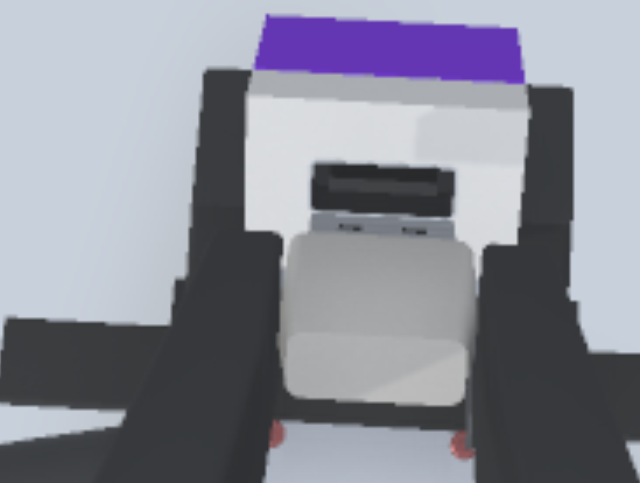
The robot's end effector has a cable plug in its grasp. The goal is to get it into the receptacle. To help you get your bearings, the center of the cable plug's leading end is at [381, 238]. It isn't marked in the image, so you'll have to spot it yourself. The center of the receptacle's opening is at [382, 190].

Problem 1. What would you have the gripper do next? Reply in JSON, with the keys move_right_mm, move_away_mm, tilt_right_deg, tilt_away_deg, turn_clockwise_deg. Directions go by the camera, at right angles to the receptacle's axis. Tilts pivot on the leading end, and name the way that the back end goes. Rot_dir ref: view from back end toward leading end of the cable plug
{"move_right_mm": -0.1, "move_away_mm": 0.2, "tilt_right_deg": 0, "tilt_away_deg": 0, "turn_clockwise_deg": 0}
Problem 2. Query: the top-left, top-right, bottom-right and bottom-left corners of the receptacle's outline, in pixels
[312, 161], [455, 169], [452, 218], [310, 210]
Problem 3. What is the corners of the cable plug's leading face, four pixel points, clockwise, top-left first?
[310, 211], [455, 219], [451, 264], [309, 256]
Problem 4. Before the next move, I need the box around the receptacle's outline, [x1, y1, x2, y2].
[310, 161, 455, 218]
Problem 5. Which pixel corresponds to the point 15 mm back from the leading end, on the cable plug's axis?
[378, 316]
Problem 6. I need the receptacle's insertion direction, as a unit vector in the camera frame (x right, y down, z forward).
[0.05, -0.42, 0.91]
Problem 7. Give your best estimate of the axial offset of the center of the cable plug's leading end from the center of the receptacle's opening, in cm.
1.1
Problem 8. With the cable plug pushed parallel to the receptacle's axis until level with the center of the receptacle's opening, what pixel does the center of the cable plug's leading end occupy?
[384, 188]
